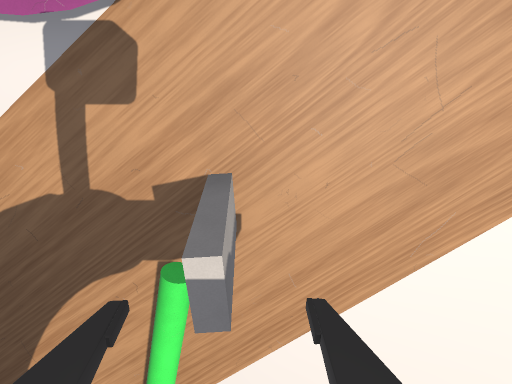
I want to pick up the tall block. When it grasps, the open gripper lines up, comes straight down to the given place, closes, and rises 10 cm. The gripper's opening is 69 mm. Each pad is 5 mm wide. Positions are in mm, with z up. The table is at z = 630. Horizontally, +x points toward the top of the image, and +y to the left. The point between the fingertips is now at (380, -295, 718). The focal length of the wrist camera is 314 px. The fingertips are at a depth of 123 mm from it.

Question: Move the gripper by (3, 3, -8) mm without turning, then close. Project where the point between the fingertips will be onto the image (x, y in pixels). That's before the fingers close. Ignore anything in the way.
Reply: (212, 282)

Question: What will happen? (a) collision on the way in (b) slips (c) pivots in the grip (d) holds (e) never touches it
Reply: d

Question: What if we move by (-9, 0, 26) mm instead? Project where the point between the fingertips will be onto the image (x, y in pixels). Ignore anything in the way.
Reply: (213, 383)

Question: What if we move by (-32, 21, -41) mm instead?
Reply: (188, 295)

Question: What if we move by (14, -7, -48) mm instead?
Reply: (238, 213)

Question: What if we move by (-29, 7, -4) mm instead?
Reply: (206, 348)

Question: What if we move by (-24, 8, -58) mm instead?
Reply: (215, 264)

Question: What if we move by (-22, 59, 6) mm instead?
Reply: (70, 361)
